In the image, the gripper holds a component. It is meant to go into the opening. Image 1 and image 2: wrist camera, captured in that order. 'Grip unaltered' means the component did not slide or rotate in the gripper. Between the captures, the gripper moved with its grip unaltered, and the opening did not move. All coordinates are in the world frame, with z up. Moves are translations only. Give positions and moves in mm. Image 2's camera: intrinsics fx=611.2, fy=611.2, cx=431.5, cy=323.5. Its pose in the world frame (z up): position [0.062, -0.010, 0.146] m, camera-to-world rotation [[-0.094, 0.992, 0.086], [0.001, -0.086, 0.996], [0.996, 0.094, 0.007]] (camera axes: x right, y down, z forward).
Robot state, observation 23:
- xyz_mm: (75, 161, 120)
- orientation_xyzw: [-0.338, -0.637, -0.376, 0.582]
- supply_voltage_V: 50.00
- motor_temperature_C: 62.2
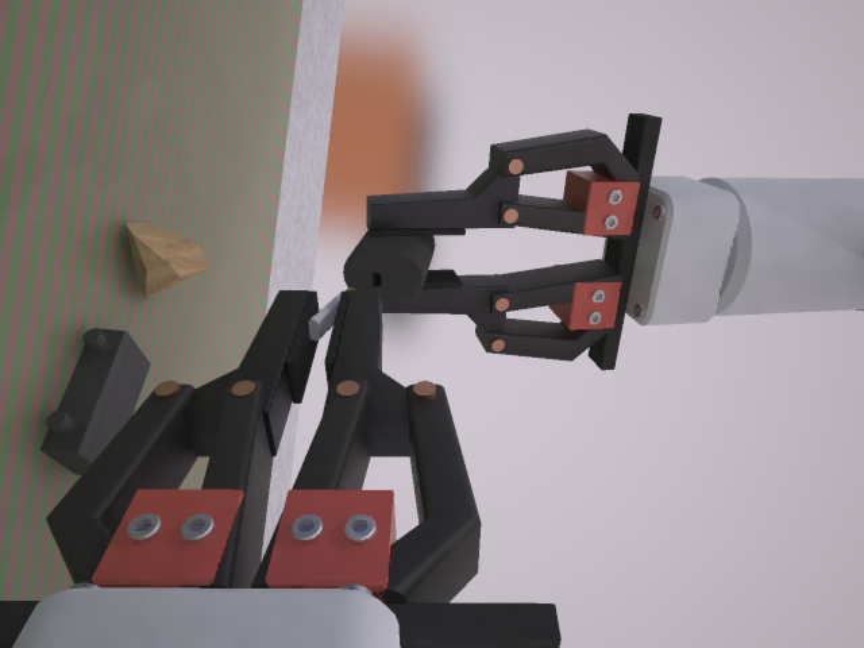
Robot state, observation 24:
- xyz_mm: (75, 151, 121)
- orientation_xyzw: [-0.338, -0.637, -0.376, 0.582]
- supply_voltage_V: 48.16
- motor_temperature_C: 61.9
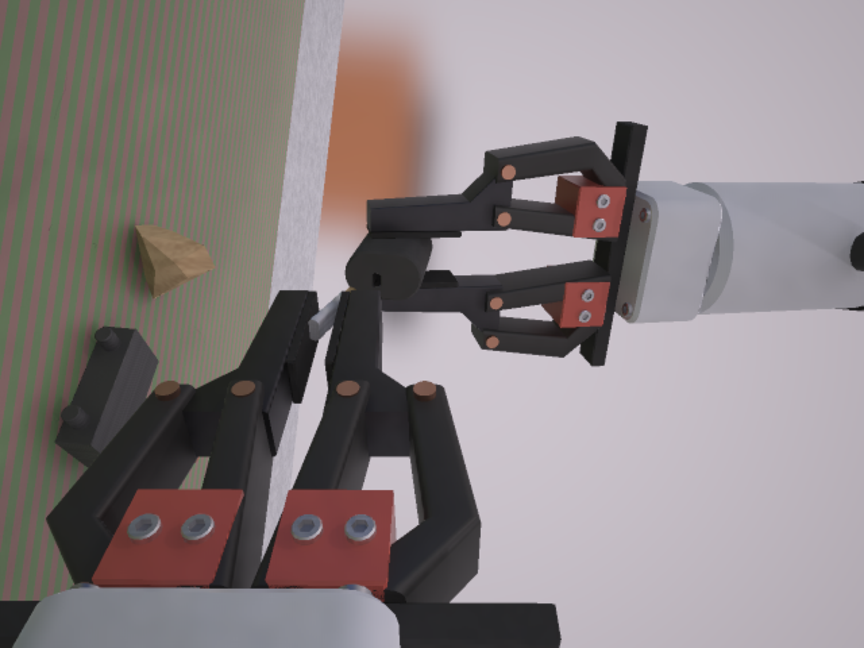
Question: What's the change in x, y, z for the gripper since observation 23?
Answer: (0, -10, 1)
